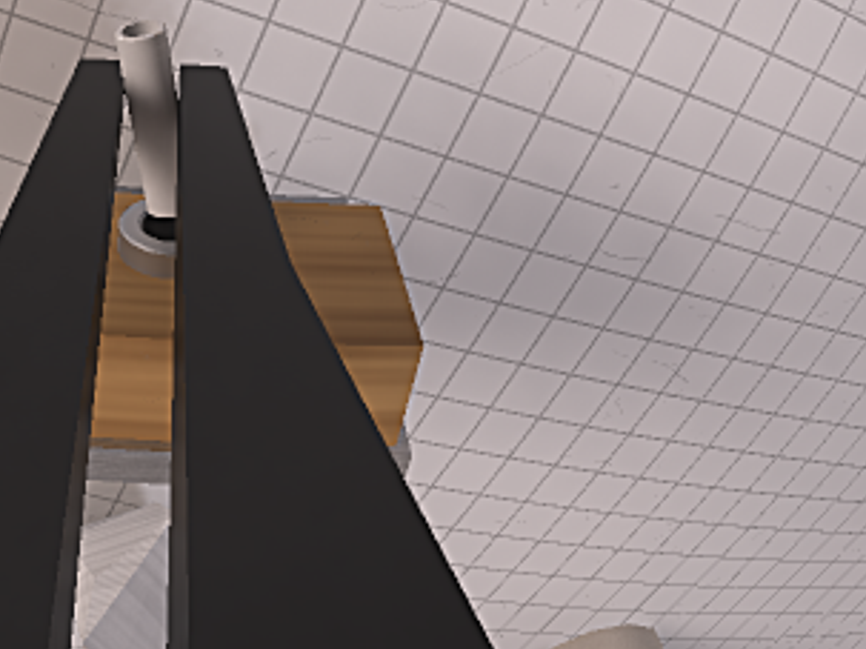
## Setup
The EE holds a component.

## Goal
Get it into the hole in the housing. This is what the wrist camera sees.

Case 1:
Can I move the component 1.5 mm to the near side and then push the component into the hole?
No. Tilt the component's back end 12 degrees right, pivoting on its tip. Then make that move, and slide it straight in.

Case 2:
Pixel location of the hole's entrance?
(171, 222)

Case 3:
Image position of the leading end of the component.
(170, 204)

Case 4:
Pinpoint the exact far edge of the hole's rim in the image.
(172, 206)

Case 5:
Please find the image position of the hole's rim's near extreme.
(170, 239)

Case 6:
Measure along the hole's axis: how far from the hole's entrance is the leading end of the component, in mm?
2.3 mm

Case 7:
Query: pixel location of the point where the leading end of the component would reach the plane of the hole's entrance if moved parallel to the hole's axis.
(170, 217)

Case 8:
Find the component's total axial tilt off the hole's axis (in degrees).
12
